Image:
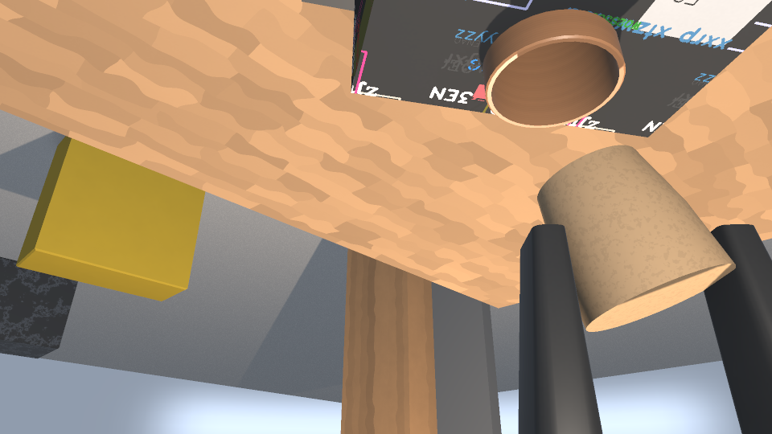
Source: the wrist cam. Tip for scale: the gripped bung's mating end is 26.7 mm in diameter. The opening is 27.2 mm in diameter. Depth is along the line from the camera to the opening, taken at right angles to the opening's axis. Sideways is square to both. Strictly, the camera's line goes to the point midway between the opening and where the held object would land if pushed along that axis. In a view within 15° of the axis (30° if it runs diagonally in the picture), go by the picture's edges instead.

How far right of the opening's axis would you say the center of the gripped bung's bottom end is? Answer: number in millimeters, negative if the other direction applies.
+2.9

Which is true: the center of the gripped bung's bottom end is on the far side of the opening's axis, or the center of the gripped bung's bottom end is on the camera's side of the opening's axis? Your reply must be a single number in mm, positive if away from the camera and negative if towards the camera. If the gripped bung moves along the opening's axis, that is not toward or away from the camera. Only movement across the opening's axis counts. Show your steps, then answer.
Leading end at x=586, y=178, opening at x=553, y=87
Gap along the axis ≈ 20.4 mm
Pushed straight in, it lands at x=570, y=102
Its miss has a component of 18.2 px away from the camera
Scale that way ≈ 2.78 px/mm
Offset = 18.2 / 2.78 = 6.5 mm
Answer: +6.5

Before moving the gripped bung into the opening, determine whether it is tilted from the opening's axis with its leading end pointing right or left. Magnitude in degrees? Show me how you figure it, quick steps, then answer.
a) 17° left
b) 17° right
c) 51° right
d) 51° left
Leading end at x=586, y=178
20 mm back along its center line: x=634, y=261
If it were straight, that would be at x=603, y=266
The difference has a component of 32.1 px right
At about 5.57 px/mm, that's 32.1 / 5.57 = 5.8 mm
Its tail end leans asin(5.8 / 20) = 17° that way, so its leading end points left
Answer: a
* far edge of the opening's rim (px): x=561, y=122
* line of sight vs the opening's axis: 51°
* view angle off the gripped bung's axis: 68°
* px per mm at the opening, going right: 4.8
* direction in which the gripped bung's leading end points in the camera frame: [-0.31, -0.84, 0.45]
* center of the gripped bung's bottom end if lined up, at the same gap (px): x=568, y=165
